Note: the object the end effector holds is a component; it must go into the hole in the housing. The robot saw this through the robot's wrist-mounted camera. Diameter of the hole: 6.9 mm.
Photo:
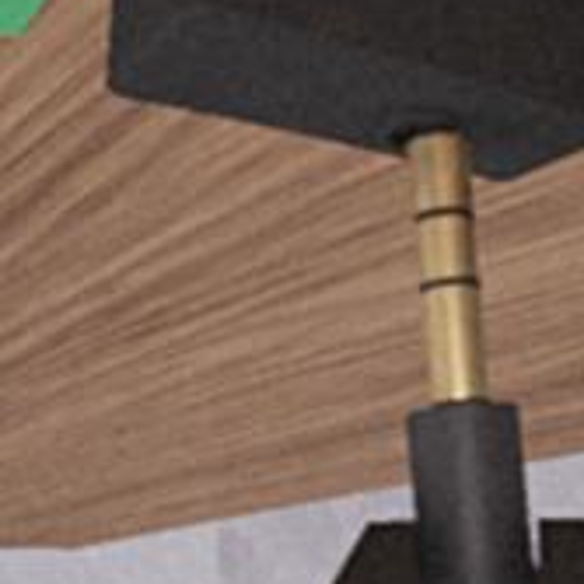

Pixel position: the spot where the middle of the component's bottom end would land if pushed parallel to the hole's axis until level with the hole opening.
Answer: (436, 133)
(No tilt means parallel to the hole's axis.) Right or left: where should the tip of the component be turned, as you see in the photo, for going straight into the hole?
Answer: right
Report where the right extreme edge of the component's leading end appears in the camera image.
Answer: (457, 134)
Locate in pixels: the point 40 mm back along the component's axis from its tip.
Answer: (471, 508)
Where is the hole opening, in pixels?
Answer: (418, 137)
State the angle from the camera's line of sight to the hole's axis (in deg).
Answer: 67°
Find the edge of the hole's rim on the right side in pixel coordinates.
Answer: (450, 136)
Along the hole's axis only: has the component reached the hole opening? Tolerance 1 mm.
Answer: Yes
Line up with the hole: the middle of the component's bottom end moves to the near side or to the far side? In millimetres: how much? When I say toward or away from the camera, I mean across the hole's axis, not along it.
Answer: Far side, 1 mm
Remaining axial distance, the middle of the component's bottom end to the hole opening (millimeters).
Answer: 0 mm
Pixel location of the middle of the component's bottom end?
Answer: (436, 136)
